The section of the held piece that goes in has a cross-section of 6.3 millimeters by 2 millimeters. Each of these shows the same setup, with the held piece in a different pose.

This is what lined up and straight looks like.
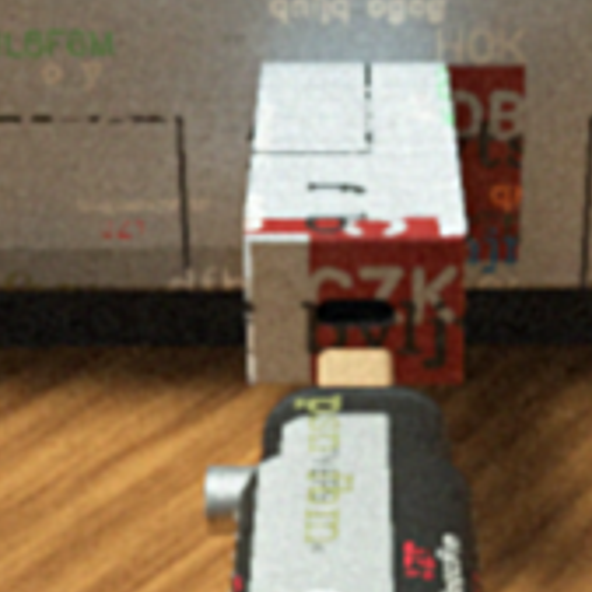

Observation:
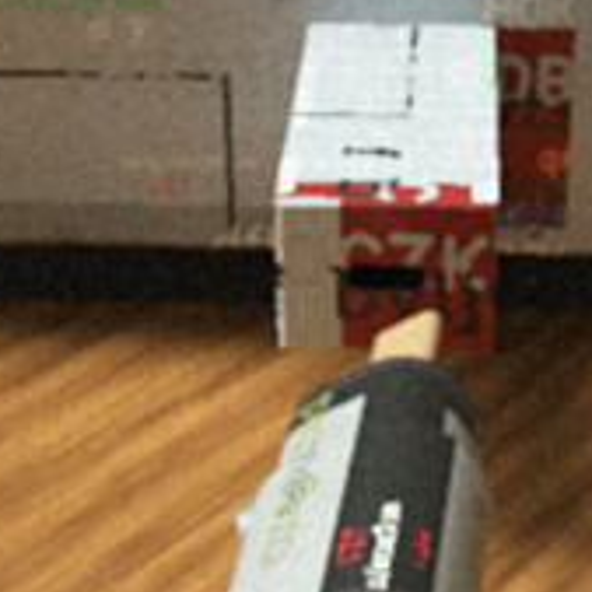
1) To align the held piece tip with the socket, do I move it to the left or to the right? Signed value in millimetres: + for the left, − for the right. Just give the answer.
2.4

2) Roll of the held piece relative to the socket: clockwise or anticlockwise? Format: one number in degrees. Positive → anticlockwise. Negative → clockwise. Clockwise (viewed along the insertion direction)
32

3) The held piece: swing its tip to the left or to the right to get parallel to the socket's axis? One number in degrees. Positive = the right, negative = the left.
-4

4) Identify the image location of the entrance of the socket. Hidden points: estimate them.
(386, 278)

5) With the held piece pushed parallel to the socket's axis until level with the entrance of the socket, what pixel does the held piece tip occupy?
(412, 278)

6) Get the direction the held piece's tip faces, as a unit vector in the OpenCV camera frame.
[0.11, -0.53, 0.84]

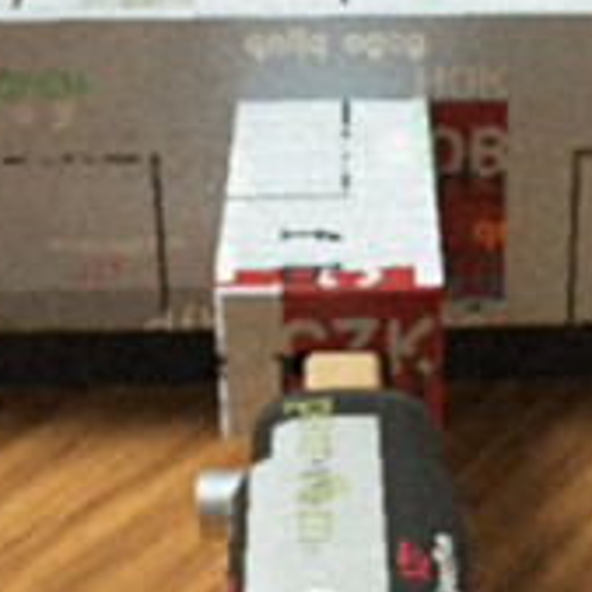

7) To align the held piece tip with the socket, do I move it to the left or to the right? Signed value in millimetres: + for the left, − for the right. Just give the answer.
1.1

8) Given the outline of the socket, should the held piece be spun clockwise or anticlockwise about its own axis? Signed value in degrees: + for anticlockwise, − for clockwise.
1

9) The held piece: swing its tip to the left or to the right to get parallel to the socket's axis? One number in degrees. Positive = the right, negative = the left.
1

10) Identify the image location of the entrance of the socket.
(330, 364)

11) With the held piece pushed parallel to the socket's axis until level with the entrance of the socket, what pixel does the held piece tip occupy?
(343, 347)

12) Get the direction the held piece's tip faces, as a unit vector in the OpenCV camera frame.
[-0.04, -0.47, 0.88]

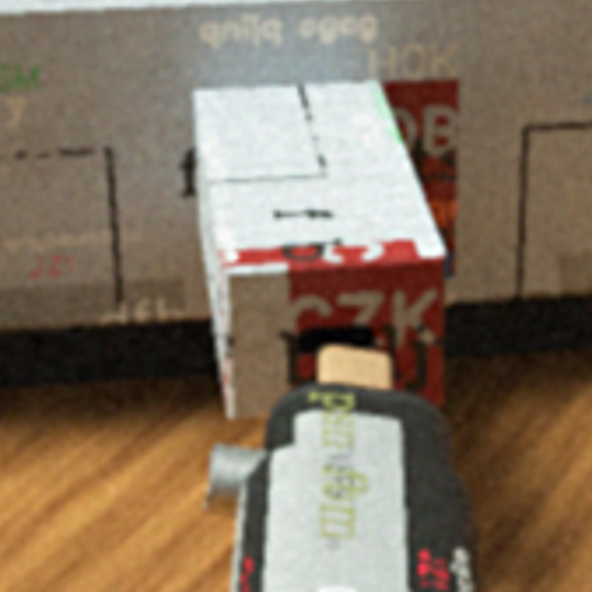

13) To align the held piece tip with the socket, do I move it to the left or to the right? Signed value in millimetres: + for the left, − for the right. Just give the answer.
1.2

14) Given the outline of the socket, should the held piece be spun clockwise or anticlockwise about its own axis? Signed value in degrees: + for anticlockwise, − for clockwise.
10

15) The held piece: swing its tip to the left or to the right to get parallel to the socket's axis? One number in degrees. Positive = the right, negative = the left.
-7

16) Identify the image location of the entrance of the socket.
(335, 340)

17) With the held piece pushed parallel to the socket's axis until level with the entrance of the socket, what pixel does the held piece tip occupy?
(347, 330)

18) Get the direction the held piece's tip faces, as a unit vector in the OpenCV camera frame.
[-0.02, -0.48, 0.88]

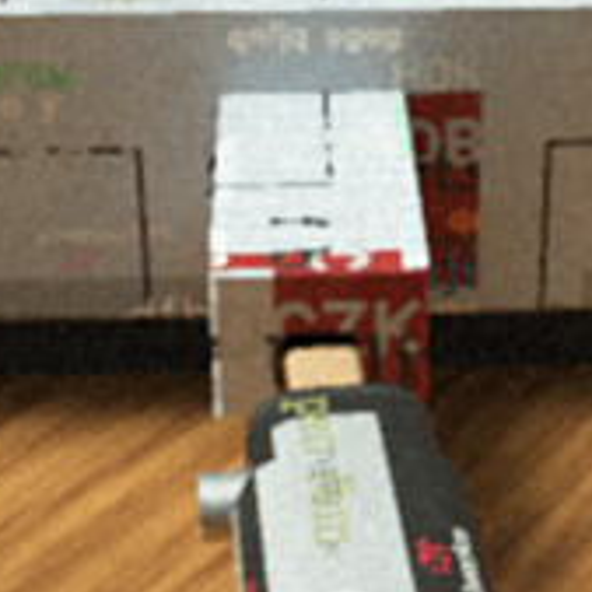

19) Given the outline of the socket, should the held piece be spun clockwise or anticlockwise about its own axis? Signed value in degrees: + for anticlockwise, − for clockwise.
0

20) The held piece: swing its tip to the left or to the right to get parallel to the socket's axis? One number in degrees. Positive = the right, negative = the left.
4

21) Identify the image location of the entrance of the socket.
(320, 345)

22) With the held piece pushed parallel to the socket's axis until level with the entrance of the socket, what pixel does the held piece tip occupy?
(320, 309)

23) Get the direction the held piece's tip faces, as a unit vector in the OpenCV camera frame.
[-0.12, -0.48, 0.87]

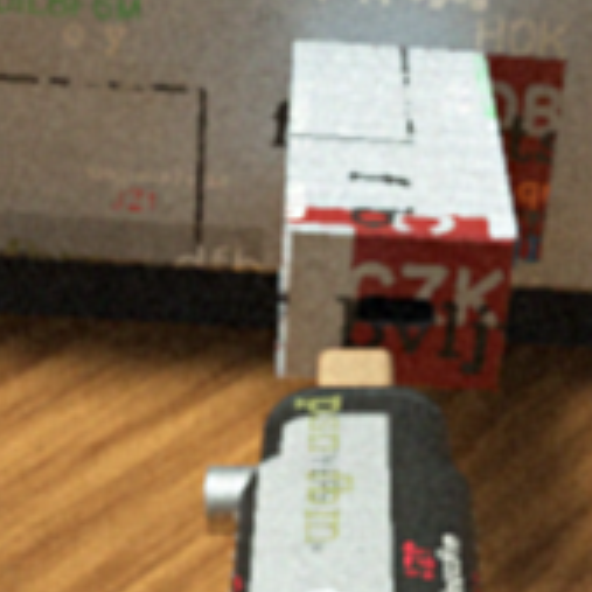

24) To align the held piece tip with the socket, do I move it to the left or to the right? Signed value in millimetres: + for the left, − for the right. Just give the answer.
-3.5

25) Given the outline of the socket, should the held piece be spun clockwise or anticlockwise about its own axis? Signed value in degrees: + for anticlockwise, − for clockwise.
-4

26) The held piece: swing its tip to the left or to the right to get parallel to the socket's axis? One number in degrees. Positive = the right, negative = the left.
0

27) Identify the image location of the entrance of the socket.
(395, 310)

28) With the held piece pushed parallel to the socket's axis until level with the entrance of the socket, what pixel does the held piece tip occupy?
(355, 345)

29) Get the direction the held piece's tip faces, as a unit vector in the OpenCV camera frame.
[-0.02, -0.48, 0.88]

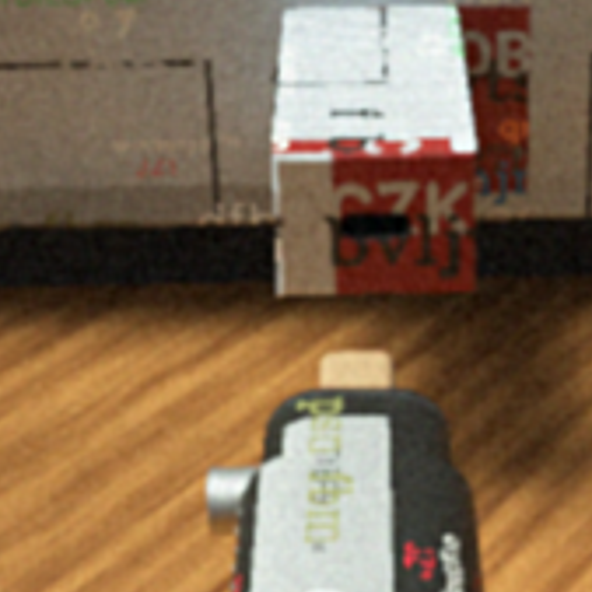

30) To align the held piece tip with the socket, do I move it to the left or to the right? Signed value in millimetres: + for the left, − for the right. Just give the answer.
-1.8

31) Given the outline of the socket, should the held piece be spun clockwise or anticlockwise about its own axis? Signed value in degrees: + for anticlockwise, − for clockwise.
1

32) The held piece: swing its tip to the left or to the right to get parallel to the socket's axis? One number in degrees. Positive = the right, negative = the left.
0

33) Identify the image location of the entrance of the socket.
(375, 225)

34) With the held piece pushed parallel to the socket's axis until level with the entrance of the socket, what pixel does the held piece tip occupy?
(357, 232)

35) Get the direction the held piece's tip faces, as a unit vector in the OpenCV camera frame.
[-0.02, -0.47, 0.88]

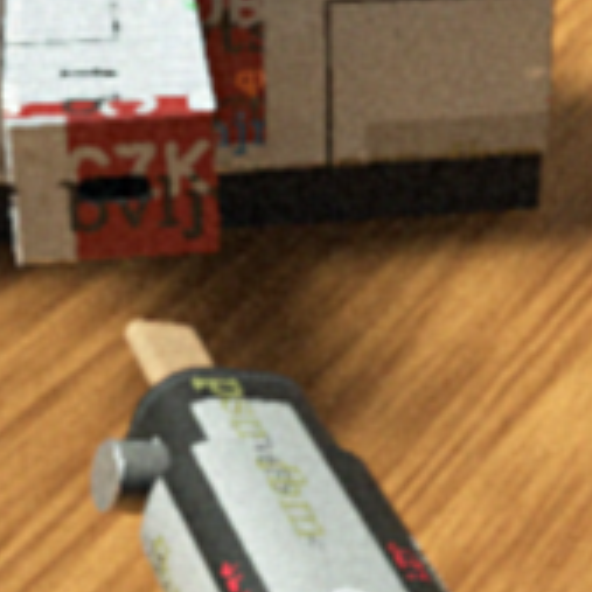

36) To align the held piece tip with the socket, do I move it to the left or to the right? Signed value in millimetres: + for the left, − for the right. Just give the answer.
2.7

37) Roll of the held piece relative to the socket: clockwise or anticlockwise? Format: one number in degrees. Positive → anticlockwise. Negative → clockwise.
-20

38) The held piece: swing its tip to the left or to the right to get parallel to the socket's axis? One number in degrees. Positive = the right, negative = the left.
13

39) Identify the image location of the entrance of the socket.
(114, 188)

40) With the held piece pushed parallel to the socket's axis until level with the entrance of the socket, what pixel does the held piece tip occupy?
(143, 187)

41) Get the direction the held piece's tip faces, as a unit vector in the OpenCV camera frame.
[-0.38, -0.53, 0.76]
